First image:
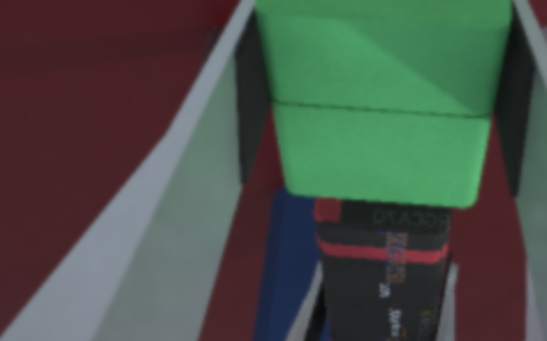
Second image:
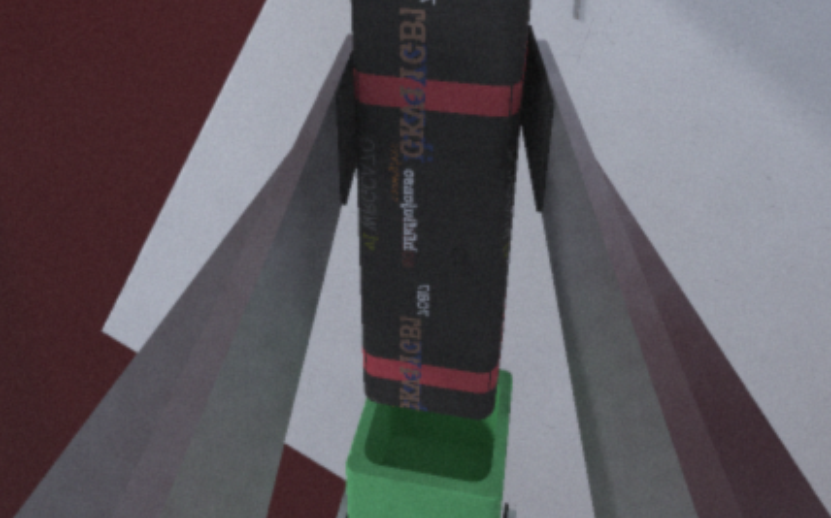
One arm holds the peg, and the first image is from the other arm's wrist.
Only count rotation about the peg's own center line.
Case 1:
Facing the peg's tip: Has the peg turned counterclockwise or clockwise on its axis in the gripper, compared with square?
counterclockwise
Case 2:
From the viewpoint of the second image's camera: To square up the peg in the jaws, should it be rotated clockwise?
no
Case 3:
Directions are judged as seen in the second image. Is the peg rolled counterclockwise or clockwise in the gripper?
clockwise
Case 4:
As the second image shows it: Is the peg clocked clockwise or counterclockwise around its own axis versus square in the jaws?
clockwise
